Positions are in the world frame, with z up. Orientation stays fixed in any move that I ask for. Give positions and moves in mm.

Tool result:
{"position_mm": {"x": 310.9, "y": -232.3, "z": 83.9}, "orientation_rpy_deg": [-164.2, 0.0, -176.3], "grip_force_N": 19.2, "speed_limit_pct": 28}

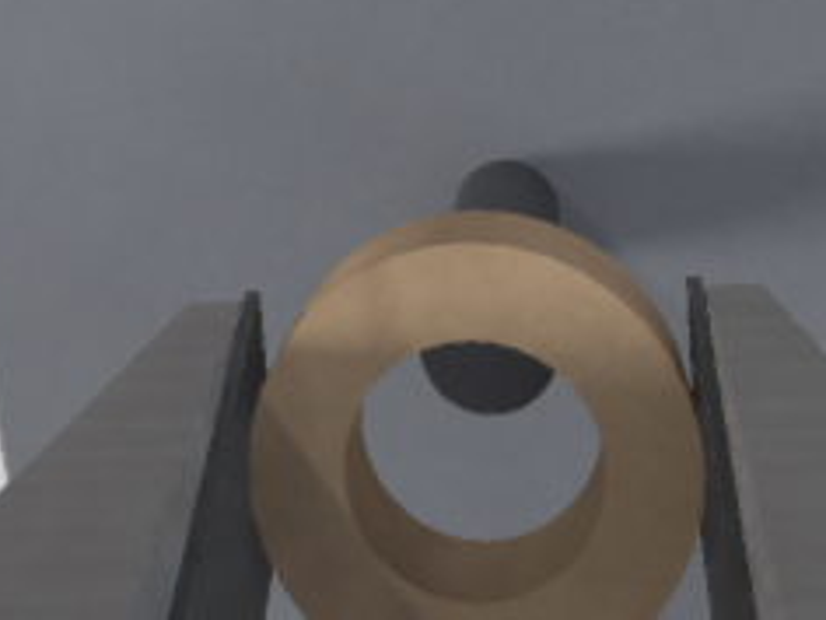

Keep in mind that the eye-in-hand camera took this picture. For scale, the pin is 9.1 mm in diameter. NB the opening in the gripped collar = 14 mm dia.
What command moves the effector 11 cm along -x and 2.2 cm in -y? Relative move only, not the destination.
{"x": -110.0, "y": -22.0, "z": 0.0}
